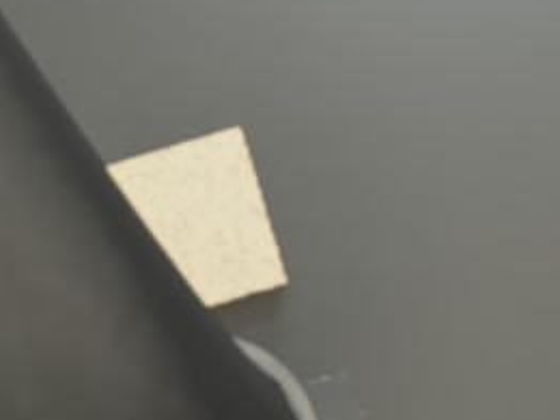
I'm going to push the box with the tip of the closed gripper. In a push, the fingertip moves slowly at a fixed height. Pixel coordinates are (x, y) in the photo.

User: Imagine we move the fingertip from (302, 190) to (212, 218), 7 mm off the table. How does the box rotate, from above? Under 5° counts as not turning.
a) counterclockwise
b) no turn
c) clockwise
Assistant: b
